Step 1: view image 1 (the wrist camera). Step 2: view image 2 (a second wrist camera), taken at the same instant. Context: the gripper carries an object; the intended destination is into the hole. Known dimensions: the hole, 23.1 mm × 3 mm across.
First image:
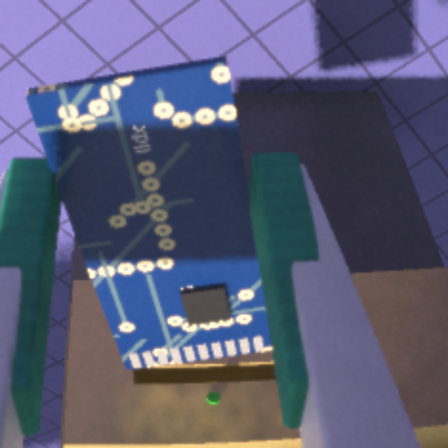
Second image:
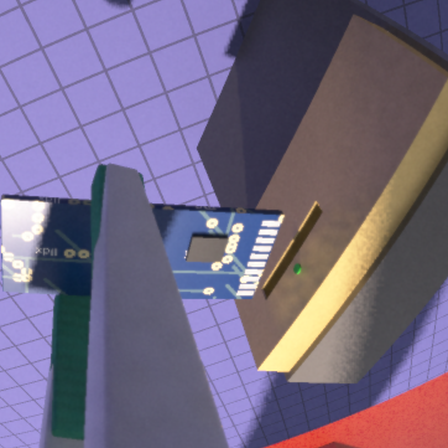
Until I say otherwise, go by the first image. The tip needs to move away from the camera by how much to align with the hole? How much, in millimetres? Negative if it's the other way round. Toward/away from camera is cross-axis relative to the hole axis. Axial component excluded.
0

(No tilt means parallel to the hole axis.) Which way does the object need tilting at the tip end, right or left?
Left

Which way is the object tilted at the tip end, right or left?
Right
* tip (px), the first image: (199, 357)
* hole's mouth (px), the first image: (211, 373)
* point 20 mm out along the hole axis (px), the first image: (217, 289)
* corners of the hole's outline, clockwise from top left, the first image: (134, 367), (285, 362), (288, 378), (134, 383)
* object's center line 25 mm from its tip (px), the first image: (168, 242)
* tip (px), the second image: (267, 257)
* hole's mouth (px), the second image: (290, 253)
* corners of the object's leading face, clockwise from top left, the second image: (282, 210), (285, 215), (252, 299), (250, 293)
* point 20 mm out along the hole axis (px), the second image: (200, 236)
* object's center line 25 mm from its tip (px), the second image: (141, 253)
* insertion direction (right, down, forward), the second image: [0.95, 0.21, 0.25]
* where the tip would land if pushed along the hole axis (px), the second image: (285, 260)
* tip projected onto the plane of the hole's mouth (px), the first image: (198, 374)
